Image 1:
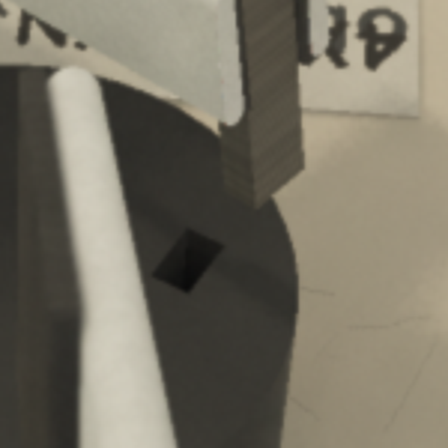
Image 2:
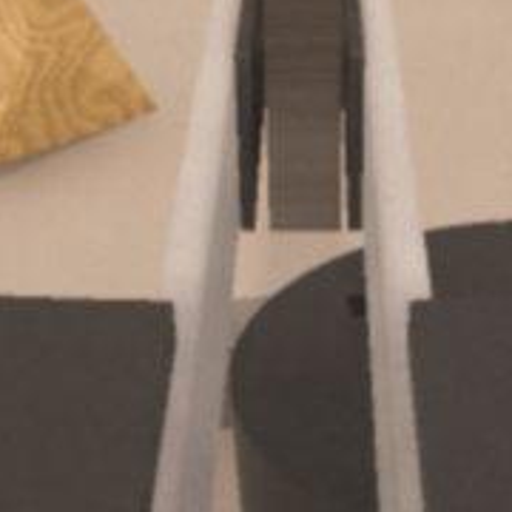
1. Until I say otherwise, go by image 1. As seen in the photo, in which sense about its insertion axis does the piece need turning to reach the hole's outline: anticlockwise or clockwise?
anticlockwise

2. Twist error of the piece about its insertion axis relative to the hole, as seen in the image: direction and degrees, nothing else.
clockwise 13°

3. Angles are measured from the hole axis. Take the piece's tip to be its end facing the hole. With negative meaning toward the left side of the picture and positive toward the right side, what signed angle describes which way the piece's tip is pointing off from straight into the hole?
+8°

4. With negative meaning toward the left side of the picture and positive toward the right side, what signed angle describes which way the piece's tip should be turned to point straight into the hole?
-8°

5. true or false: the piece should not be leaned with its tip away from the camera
false

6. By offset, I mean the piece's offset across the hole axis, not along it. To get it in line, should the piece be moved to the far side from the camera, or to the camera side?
To the camera side, 5.4 mm.

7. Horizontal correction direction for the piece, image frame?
left
